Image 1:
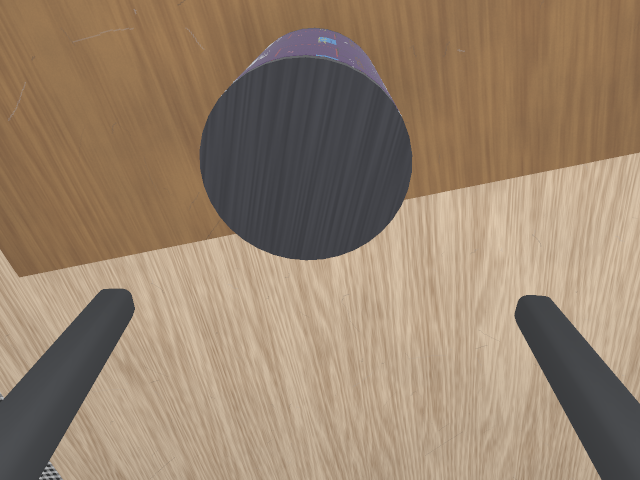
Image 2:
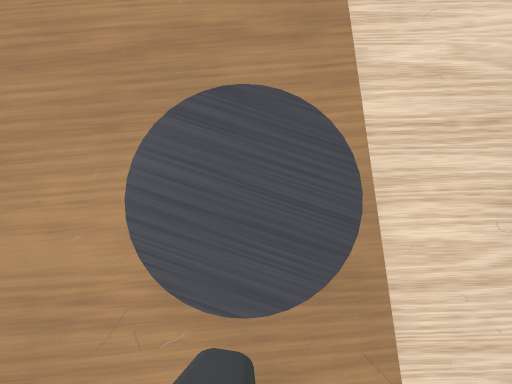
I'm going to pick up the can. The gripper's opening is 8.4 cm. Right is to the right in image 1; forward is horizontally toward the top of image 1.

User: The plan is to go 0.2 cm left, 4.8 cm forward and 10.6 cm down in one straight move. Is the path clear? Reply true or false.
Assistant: true
